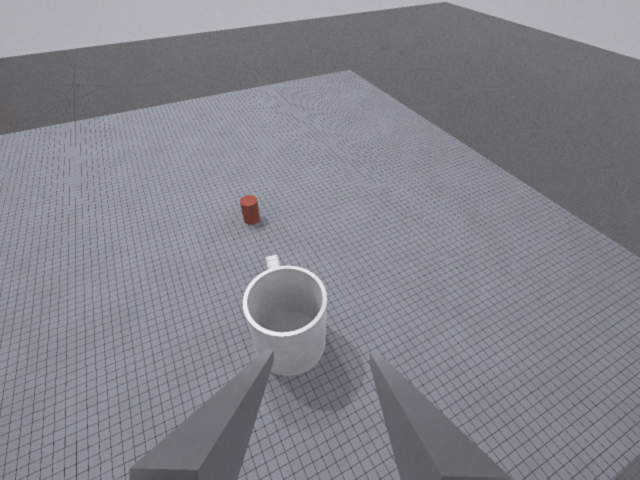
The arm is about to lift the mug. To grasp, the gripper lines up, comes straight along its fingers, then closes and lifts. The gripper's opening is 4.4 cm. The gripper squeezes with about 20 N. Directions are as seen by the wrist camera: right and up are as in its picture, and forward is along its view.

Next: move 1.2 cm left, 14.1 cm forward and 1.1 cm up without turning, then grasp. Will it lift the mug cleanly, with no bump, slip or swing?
No

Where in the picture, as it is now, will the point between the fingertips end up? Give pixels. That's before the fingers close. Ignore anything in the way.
(307, 288)

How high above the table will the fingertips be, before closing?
8.0 cm

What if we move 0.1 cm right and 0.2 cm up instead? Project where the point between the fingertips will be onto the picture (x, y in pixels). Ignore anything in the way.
(323, 352)

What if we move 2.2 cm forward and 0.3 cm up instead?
(321, 336)

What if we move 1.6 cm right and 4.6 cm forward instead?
(347, 329)

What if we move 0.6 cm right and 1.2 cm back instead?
(336, 365)

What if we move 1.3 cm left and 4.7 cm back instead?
(282, 407)

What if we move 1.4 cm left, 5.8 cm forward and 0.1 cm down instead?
(299, 326)

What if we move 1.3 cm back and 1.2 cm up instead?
(321, 338)

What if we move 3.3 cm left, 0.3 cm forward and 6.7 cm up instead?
(251, 211)
